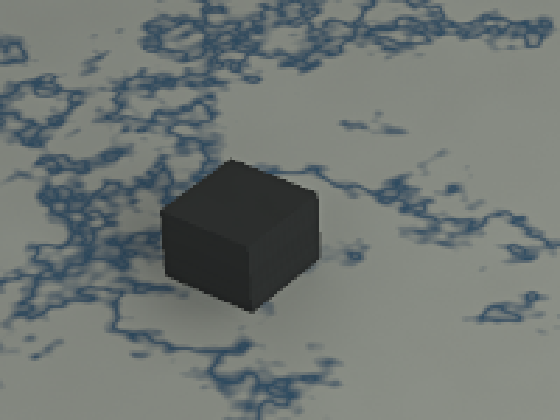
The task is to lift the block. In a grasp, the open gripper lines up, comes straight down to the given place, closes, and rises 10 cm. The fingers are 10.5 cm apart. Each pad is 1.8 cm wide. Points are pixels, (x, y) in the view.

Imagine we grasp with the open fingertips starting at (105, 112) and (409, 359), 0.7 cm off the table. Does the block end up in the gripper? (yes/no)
yes
